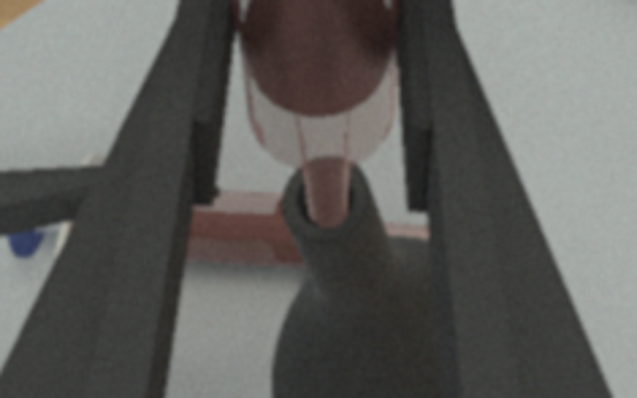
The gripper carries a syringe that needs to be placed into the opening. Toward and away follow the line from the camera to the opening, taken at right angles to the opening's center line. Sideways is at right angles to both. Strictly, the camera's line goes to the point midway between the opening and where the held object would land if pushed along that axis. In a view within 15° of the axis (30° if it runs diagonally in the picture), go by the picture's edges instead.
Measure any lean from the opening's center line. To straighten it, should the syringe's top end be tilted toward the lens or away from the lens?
Away from the lens, 4 degrees.
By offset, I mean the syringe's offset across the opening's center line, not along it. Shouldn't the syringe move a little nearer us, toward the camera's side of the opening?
No
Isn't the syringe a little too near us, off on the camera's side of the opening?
Yes
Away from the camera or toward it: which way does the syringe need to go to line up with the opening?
away
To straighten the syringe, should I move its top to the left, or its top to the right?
Top to the left
